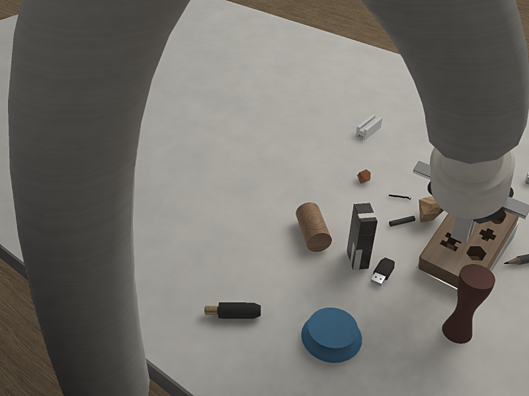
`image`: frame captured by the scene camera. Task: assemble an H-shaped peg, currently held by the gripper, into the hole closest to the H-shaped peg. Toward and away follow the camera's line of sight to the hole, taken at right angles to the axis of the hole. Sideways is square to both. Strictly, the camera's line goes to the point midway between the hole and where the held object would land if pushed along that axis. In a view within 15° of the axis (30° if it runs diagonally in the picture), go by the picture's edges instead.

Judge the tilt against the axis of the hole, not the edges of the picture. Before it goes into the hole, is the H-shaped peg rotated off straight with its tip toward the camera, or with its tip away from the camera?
It's rotated with its tip toward the camera.

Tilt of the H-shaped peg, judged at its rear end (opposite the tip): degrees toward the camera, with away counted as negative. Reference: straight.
-6°
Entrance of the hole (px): [451, 241]
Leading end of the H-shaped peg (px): [461, 235]
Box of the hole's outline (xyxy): [440, 232, 462, 251]
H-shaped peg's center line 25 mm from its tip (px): [465, 220]
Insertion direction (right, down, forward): [0.15, 0.62, 0.77]
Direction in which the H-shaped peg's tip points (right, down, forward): [0.08, 0.69, 0.72]
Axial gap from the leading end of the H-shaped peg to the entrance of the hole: 11.8 mm
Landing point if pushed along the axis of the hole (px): [459, 242]
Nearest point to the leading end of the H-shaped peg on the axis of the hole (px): [452, 235]
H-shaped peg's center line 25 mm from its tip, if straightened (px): [464, 222]
